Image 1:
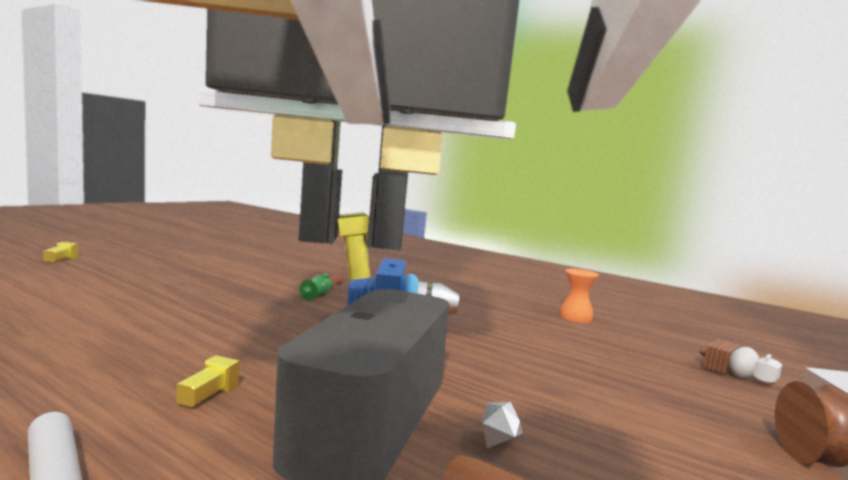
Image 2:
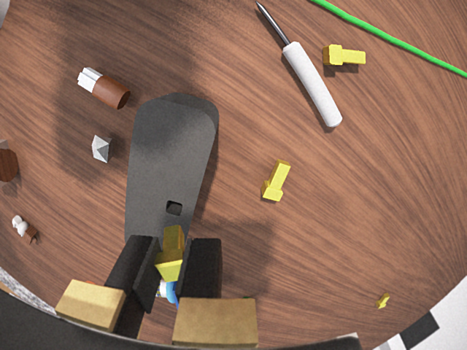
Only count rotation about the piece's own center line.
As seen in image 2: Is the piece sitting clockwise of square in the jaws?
No
